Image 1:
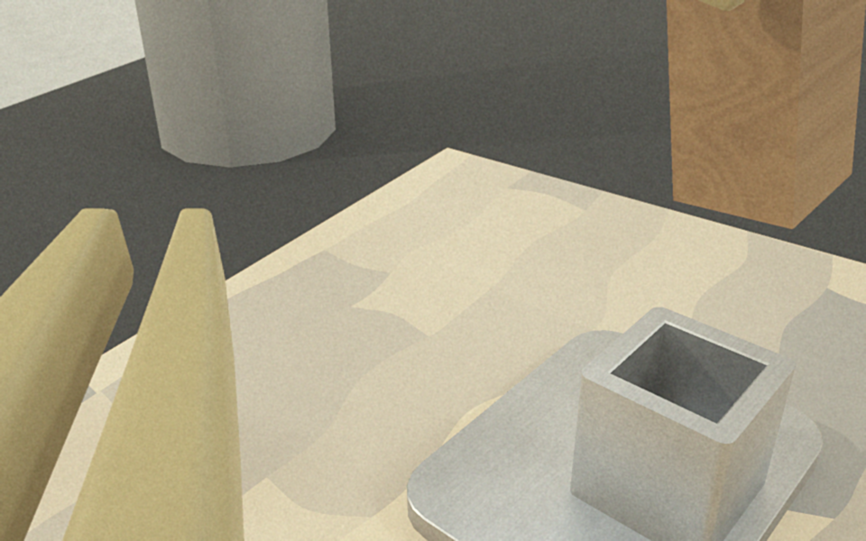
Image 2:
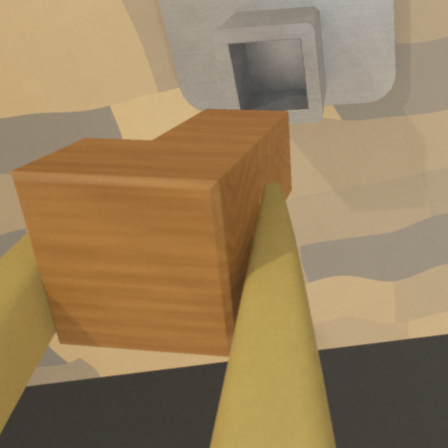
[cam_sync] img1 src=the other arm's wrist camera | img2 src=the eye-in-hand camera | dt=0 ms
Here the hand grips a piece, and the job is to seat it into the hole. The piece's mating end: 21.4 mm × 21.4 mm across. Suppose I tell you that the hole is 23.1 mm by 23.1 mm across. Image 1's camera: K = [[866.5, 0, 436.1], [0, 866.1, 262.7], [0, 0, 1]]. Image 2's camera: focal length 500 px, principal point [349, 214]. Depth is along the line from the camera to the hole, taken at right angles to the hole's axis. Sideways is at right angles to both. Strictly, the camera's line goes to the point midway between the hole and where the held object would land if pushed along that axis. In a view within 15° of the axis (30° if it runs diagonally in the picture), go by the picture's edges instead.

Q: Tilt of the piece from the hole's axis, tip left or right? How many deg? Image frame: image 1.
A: right, 9°
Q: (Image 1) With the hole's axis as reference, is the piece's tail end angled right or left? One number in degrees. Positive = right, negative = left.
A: -9
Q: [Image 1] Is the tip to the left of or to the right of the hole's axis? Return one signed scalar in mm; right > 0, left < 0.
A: 6.5
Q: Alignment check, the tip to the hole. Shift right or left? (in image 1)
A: left
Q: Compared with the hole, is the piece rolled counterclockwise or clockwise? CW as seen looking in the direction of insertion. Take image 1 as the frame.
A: clockwise
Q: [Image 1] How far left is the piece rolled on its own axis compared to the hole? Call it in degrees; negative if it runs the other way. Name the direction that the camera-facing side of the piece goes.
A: 4
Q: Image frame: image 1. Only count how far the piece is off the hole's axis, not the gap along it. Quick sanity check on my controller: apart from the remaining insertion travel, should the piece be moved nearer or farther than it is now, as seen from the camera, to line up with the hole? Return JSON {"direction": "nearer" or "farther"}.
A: {"direction": "farther"}
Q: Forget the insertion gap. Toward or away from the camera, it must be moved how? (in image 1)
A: Away from the camera
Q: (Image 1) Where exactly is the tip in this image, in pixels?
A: [761, 187]
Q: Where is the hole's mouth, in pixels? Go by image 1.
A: [689, 367]
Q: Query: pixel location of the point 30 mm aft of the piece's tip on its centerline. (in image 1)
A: [766, 14]
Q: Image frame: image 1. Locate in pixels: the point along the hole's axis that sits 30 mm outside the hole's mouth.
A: [712, 240]
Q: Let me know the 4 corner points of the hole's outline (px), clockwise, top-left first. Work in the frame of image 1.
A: [609, 372], [665, 321], [767, 363], [716, 422]
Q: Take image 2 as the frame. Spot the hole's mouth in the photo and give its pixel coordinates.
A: [269, 78]
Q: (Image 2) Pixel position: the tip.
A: [250, 150]
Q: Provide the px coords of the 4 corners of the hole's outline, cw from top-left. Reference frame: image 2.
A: [228, 44], [300, 39], [308, 109], [241, 113]
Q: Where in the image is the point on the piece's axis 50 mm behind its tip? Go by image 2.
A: [167, 233]
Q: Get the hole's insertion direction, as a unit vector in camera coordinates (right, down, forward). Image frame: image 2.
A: [0.00, -0.51, 0.86]
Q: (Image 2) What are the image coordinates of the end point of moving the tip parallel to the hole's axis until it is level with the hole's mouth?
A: [272, 98]
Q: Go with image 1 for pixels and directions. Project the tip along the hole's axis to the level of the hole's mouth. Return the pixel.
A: [721, 382]
